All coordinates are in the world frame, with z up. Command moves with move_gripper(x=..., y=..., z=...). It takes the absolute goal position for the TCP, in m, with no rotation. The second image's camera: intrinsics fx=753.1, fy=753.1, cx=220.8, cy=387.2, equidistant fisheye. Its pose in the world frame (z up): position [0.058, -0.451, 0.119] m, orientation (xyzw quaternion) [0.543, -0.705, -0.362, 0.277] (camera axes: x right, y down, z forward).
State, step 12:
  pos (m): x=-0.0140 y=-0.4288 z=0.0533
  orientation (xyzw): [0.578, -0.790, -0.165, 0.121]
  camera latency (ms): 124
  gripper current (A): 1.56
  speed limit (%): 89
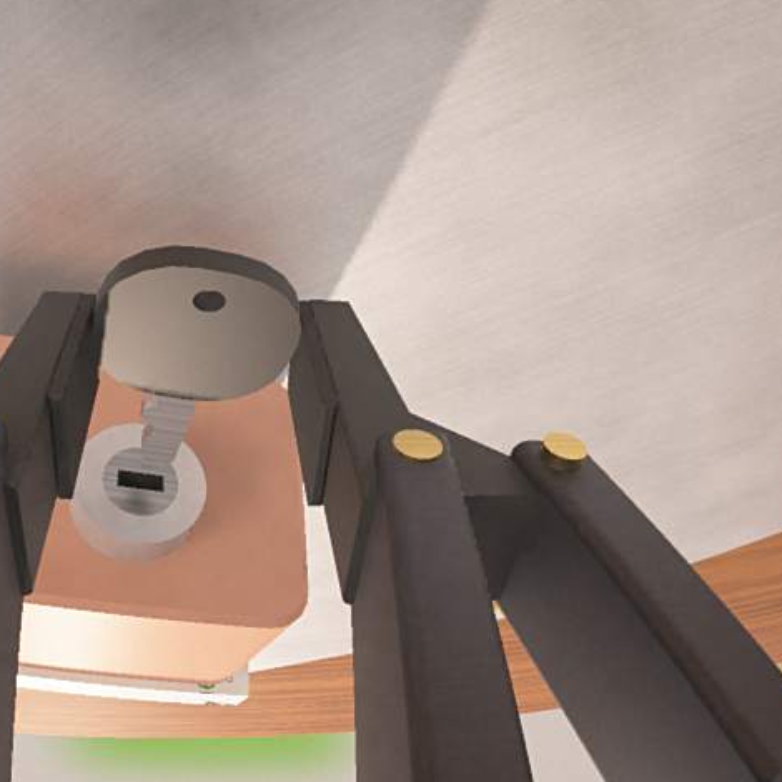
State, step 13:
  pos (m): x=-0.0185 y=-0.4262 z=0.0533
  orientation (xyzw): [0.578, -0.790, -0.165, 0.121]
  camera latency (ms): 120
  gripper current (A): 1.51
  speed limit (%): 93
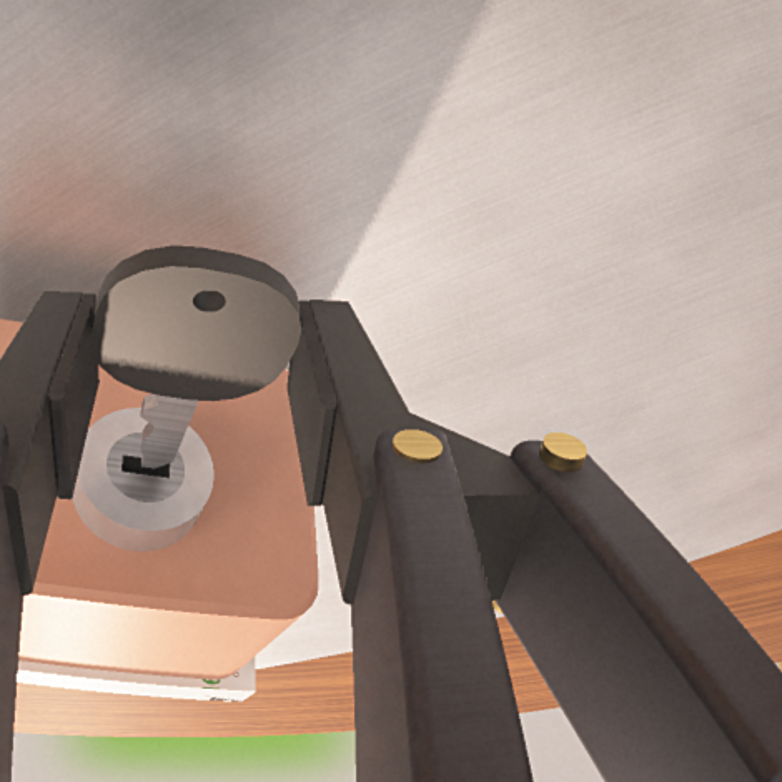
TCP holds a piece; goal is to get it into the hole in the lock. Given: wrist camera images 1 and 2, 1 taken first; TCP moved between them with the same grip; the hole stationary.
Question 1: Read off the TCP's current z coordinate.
0.0533 m
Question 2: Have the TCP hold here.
move_gripper(x=-0.0185, y=-0.4262, z=0.0533)
